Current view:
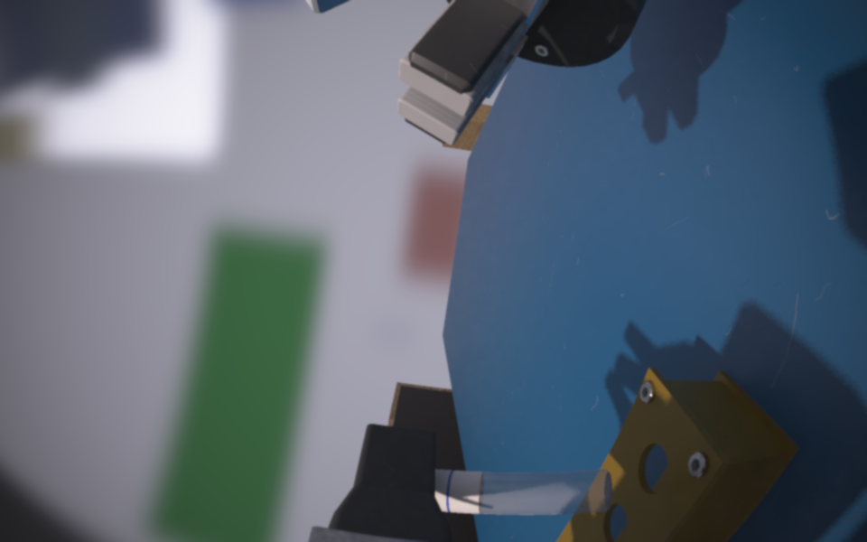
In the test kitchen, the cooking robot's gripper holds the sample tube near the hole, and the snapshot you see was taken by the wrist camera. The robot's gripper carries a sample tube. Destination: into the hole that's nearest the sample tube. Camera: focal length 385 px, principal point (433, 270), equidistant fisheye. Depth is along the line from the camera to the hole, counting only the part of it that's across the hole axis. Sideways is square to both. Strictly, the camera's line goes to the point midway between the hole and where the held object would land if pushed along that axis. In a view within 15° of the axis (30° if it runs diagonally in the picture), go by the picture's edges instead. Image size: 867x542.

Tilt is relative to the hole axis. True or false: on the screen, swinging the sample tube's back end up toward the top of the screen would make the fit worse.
False

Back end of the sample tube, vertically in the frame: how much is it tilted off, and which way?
2°, down

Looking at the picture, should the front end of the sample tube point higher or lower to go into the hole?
lower

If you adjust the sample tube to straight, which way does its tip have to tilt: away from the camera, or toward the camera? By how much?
Away from the camera, 18 degrees

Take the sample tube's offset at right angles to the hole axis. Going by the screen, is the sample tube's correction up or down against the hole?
The correction is up on the screen.

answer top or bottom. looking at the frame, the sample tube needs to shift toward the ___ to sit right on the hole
top
